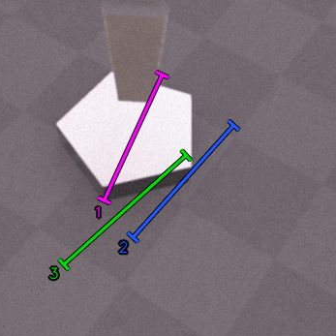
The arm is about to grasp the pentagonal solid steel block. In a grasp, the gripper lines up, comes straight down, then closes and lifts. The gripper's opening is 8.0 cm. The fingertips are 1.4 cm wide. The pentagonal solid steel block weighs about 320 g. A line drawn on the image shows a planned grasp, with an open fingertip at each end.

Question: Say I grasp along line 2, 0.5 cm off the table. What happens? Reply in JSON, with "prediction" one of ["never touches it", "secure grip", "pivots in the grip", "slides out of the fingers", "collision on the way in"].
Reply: {"prediction": "slides out of the fingers"}
